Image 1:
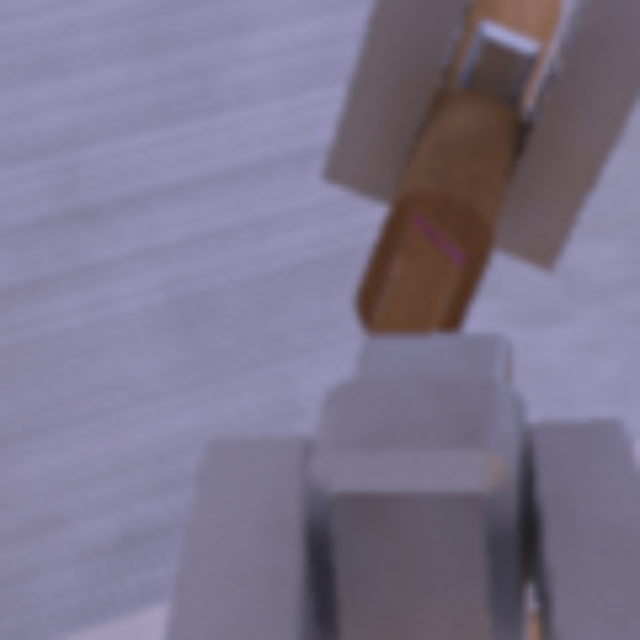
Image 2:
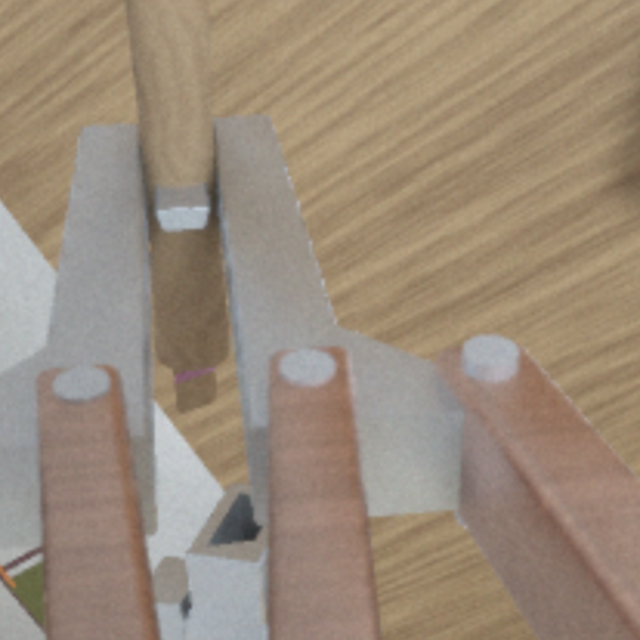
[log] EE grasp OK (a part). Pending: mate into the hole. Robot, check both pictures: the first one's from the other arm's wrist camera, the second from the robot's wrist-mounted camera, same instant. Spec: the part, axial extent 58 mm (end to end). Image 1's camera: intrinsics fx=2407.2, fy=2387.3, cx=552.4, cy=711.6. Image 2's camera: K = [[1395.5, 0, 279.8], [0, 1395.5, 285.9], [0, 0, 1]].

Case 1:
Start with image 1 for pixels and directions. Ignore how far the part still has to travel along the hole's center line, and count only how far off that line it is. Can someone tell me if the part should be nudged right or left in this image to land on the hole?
It should be nudged right.
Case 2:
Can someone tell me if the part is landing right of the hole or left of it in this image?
It's landing left of it.
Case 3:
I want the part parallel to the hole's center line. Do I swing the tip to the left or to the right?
right
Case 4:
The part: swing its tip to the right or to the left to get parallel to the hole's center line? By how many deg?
3° right
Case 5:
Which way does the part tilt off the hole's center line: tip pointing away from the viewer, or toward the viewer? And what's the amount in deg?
7° away
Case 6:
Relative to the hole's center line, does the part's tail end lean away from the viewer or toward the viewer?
toward
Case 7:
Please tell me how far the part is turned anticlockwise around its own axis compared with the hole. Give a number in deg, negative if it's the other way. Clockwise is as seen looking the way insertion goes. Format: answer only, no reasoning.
23
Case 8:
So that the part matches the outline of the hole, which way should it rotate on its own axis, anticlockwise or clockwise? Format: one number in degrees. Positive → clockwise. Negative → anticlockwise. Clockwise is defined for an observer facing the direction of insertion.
23
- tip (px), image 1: (406,325)
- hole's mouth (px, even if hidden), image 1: (442,446)
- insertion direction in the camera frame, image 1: [-0.04, 0.53, -0.85]
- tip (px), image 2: (196,390)
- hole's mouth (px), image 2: (244,520)
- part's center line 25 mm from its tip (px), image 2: (183,215)
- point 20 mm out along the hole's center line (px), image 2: (230,386)
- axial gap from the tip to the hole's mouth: 20 mm
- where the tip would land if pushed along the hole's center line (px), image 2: (210,521)
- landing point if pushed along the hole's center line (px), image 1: (381,433)
